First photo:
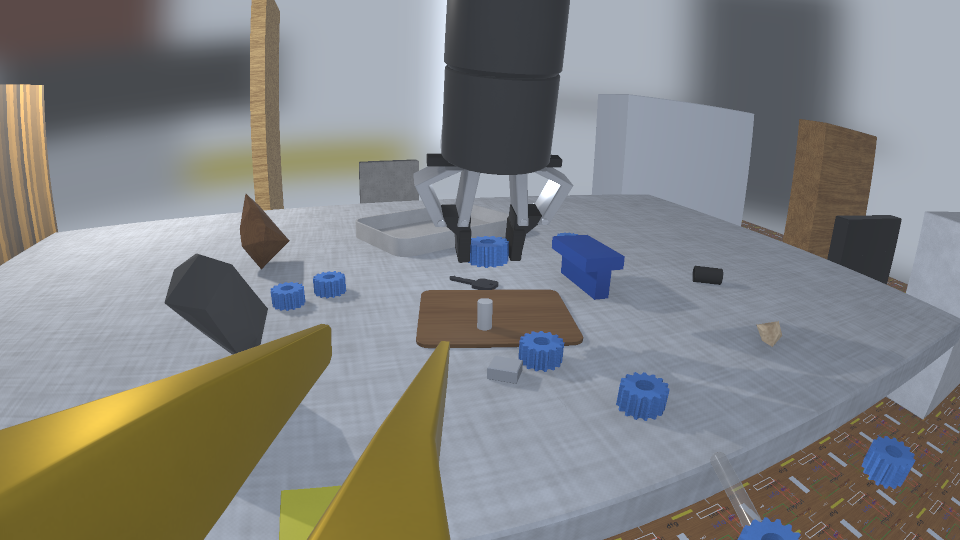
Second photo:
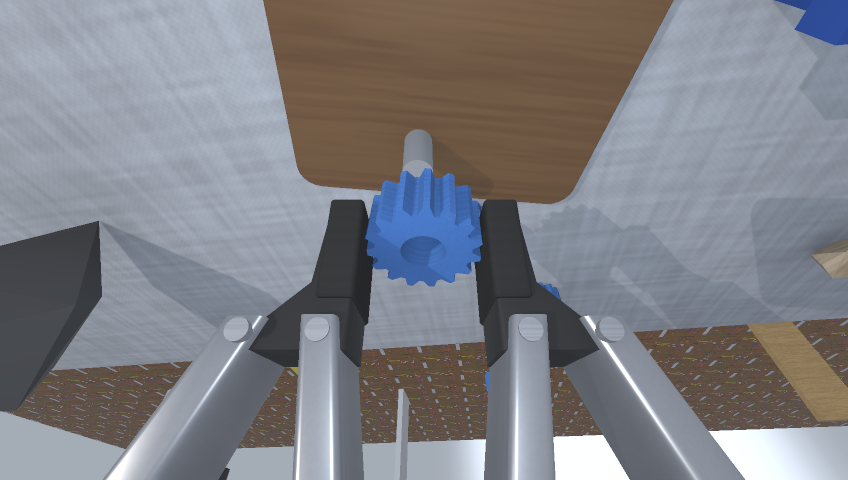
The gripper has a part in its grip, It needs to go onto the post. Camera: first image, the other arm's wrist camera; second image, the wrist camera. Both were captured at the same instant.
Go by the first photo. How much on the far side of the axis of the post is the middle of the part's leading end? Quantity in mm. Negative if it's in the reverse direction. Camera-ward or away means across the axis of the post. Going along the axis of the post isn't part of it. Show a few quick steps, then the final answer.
The first photo: leading end at (487, 261), post at (485, 301)
The second photo: leading end at (425, 212), post at (417, 173)
Let g be the gap along the axis, d the offset away from the first photo's camera, and s the offset to the right in the first photo
s ≈ 1.2 mm
In the first photo it looks 28.6 mm out along the axis: 0.92 g + 0.39 d = 28.6
In the second photo it looks 10.7 mm out along the axis: 0.58 g - 0.81 d + 0.13 s = 10.7
Solving: g = 28.1 mm, d = 7.1 mm
Answer: 7.1
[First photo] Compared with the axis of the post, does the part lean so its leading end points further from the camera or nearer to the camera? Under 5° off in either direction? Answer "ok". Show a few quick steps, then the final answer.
If it were straight, the part would be seen about 72° from end-on
It's seen about 71° from end-on
Its tail end leans 72 - 71 = 1° nearer to the camera, so its leading end points further from the camera
Answer: ok
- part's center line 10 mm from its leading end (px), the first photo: (487, 247)
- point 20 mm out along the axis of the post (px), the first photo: (485, 275)
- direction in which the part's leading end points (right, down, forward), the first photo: [0.00, 0.94, 0.33]
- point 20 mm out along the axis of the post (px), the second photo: (416, 211)
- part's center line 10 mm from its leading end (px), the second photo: (423, 238)
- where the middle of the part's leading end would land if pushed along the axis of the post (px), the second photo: (424, 156)
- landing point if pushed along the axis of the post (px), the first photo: (486, 297)
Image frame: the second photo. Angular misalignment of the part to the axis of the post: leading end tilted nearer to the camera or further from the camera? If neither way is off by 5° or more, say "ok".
ok
